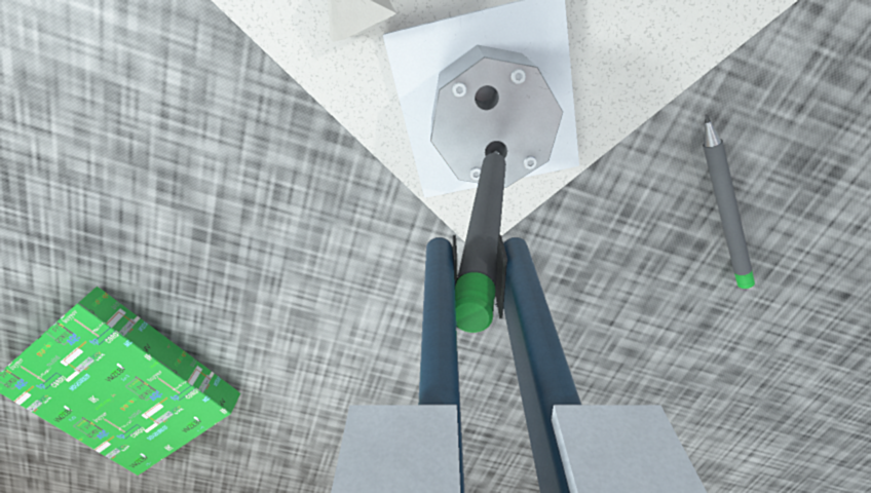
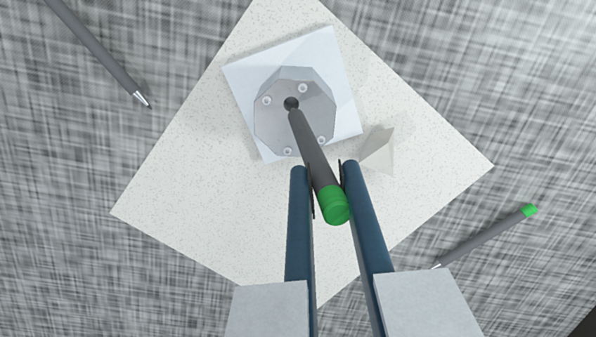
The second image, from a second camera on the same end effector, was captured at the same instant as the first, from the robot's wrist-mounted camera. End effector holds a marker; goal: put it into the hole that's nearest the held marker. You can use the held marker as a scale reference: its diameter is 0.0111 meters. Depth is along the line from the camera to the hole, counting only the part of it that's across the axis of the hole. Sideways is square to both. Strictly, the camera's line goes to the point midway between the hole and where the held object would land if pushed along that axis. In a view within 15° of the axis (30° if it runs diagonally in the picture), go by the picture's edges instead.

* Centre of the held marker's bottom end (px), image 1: [496, 151]
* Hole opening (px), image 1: [496, 151]
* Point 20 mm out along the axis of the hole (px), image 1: [500, 165]
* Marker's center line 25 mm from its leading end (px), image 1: [493, 168]
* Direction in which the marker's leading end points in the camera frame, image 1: [0.15, -0.47, 0.87]
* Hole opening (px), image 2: [291, 104]
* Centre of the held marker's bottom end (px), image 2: [292, 108]
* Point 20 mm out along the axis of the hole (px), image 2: [290, 112]
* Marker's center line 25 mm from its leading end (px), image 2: [296, 119]
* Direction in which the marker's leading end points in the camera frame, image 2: [-0.15, -0.44, 0.88]
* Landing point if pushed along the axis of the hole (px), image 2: [292, 106]
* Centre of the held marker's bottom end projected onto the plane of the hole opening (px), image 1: [495, 148]
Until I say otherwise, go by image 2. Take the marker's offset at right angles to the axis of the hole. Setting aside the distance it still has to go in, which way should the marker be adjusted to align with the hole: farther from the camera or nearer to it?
Nearer
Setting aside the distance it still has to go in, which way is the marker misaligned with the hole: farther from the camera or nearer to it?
Farther
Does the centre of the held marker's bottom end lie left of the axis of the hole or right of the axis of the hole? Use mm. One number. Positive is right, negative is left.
0.9
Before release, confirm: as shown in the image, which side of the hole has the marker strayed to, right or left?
Right
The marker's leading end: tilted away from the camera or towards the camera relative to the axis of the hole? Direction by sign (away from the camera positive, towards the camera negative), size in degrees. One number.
2
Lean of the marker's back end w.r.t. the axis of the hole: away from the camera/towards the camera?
Towards
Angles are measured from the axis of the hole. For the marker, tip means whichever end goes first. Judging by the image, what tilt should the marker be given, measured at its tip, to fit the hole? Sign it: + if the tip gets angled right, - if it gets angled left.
8°
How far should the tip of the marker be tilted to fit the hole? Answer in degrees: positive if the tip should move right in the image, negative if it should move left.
+8°
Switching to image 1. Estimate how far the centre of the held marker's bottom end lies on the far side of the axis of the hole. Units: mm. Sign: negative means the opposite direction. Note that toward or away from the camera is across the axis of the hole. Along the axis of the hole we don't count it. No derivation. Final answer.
-1.7
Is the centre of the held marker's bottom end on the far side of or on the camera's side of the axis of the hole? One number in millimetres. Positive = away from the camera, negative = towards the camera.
-1.7
